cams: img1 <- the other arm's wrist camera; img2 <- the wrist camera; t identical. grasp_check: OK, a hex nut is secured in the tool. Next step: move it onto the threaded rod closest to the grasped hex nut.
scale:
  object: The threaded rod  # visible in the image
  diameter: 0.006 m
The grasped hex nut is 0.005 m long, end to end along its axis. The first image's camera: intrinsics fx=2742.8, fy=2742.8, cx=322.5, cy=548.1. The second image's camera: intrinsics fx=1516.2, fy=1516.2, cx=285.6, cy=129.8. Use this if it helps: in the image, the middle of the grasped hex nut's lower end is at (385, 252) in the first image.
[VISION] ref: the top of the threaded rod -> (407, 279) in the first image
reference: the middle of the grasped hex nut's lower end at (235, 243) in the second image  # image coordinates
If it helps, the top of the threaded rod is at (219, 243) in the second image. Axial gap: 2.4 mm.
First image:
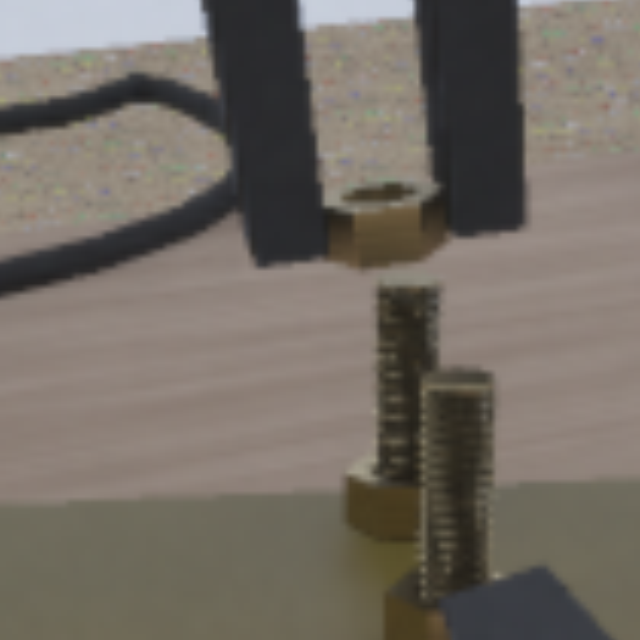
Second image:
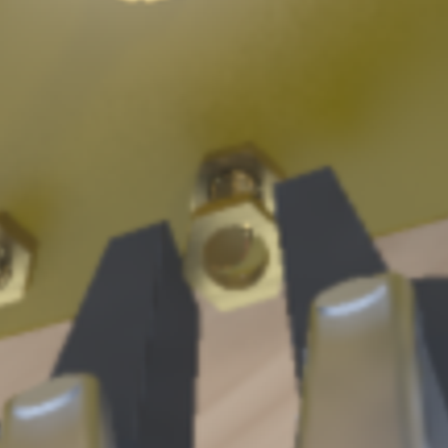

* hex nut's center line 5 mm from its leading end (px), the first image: (379, 195)
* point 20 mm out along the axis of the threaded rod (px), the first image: (409, 44)
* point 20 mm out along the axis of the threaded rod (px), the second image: (195, 311)
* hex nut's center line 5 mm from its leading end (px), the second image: (235, 257)
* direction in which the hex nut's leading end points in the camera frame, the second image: [-0.04, -0.19, 0.98]
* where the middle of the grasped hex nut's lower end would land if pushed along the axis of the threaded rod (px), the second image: (237, 236)
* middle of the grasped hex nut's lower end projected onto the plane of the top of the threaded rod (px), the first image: (385, 280)
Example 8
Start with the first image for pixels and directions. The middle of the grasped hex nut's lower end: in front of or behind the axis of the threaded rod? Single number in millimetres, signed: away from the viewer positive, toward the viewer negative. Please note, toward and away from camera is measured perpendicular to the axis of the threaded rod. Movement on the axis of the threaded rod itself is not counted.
-0.4
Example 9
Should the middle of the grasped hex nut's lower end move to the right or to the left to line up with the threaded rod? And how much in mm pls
right, 1.9 mm
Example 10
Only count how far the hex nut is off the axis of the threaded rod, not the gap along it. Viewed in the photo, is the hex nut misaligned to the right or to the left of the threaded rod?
Left
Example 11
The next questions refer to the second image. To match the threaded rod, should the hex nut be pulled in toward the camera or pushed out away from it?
Pushed out
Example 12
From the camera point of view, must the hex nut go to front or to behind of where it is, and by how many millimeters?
To behind, 1.3 mm
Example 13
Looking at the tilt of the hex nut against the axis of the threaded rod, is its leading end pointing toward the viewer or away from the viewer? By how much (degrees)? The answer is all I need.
away, 4°
